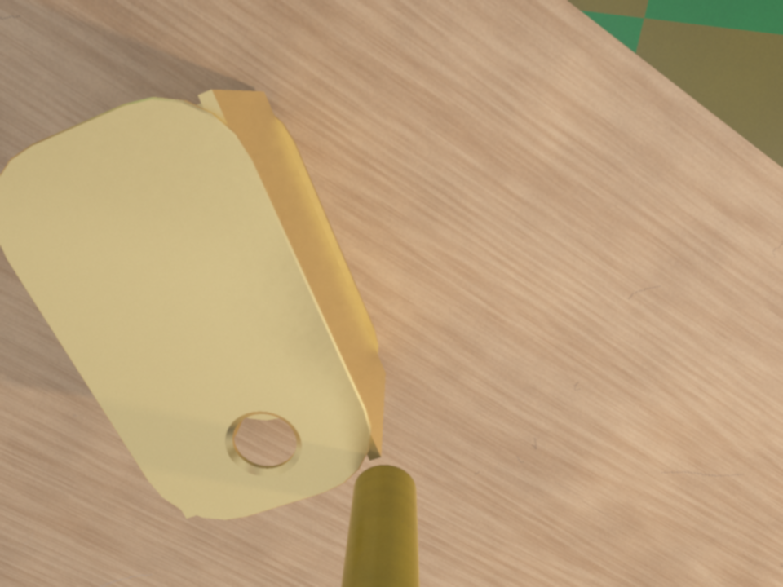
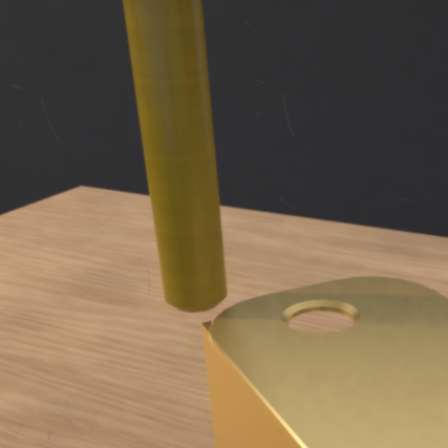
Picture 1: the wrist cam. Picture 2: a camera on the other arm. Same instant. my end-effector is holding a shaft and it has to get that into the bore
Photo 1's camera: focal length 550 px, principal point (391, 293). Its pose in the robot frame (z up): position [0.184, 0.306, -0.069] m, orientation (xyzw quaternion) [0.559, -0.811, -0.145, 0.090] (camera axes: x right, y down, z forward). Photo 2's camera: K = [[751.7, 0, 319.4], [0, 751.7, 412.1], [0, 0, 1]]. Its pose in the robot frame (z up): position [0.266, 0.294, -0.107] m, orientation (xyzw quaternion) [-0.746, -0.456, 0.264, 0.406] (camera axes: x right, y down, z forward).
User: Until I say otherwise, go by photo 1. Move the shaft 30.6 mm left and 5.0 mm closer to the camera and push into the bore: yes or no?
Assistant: Yes. It's already straight, so go ahead.
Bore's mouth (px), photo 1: (263, 444)
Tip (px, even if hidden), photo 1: (385, 485)
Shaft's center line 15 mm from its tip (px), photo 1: (383, 531)
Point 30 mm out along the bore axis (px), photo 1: (225, 540)
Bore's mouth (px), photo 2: (320, 315)
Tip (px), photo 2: (196, 302)
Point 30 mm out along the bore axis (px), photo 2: (317, 184)
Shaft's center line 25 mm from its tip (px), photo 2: (185, 199)
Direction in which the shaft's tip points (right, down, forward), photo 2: [0.02, 0.85, 0.53]
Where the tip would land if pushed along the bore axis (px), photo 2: (196, 303)
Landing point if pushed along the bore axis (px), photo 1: (385, 484)
